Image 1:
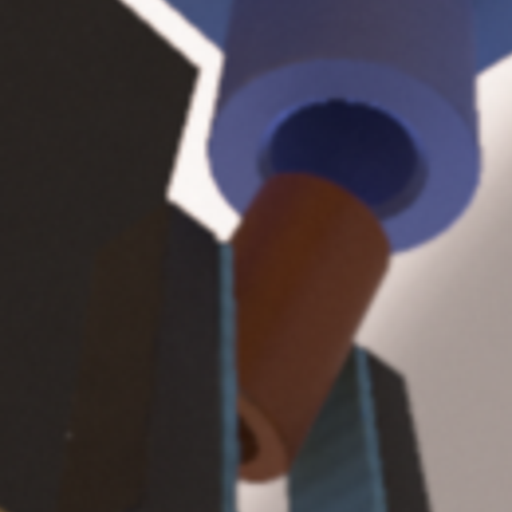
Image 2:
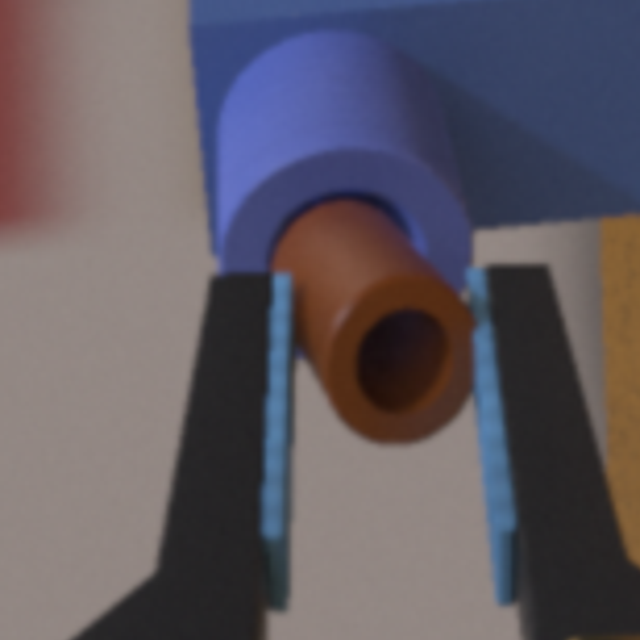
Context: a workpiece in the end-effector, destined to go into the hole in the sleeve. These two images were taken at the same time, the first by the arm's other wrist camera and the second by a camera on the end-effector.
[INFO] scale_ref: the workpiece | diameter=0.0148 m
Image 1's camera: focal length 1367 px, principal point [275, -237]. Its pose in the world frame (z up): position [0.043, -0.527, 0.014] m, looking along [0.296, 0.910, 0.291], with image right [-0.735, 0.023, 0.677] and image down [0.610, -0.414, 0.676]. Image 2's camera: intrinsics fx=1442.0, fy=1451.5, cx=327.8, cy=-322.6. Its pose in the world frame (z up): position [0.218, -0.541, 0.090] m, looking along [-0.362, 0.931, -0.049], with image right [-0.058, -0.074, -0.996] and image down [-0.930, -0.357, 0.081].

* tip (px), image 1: [322, 230]
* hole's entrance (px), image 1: [342, 164]
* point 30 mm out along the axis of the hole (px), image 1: [323, 433]
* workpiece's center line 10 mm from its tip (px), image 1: [276, 311]
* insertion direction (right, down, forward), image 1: [0.09, -0.47, 0.88]
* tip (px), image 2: [341, 274]
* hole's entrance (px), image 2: [347, 259]
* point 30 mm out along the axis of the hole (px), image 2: [374, 482]
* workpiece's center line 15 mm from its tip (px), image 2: [381, 329]
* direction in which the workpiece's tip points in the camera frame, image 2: [-0.24, 0.06, 0.97]
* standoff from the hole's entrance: 6.2 mm
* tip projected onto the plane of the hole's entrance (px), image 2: [336, 235]
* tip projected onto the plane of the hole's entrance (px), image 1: [325, 183]
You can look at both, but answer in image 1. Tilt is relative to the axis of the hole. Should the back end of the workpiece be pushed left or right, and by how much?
Right, 21°
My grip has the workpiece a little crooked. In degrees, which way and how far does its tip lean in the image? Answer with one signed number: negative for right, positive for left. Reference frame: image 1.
-21°
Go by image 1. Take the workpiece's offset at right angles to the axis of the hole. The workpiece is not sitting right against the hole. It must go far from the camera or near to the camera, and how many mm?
Near to the camera, by 2.8 mm.
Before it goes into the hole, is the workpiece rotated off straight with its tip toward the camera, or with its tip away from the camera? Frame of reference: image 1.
It's rotated with its tip toward the camera.
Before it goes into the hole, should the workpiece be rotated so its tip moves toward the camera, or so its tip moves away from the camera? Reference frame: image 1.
It should be rotated so its tip moves away from the camera.
